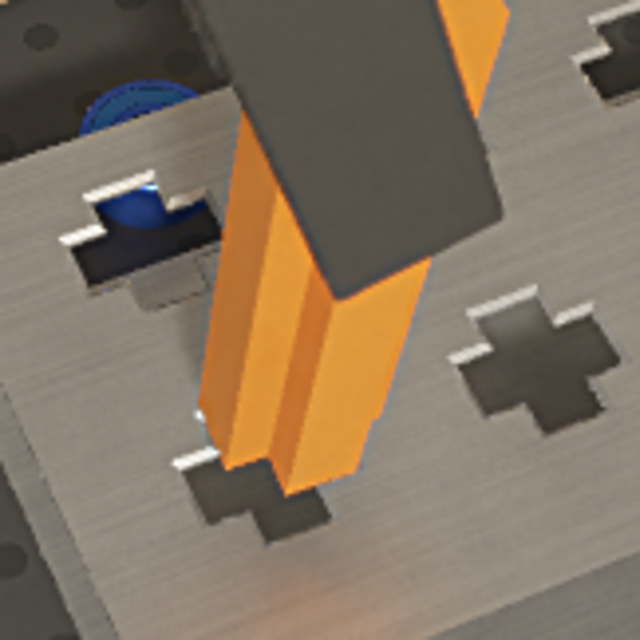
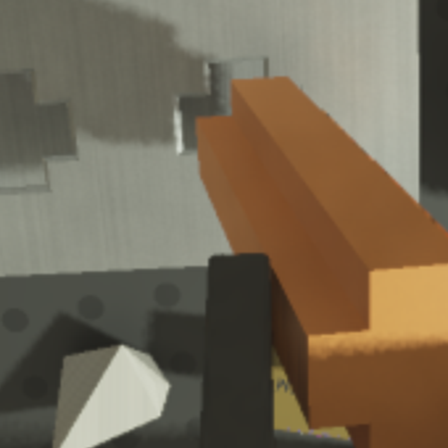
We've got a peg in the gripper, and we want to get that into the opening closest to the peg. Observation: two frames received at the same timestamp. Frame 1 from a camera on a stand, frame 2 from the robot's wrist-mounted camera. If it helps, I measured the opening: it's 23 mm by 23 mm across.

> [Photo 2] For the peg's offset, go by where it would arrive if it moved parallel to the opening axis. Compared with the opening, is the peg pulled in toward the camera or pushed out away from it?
Pulled in
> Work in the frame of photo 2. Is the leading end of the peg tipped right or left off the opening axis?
Left
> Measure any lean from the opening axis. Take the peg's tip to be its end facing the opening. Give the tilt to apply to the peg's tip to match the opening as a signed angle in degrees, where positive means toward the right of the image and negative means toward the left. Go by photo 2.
+9°
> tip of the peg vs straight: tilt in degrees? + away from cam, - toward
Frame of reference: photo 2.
+3°
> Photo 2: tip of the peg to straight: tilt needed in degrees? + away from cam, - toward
-3°
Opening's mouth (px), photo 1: (267, 465)
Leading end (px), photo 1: (288, 411)
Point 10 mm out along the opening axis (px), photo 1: (266, 428)
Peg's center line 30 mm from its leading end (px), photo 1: (312, 310)
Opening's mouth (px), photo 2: (239, 121)
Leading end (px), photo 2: (261, 141)
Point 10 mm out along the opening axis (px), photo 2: (238, 136)
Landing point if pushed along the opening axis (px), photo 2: (261, 112)
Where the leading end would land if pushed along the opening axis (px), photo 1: (289, 485)
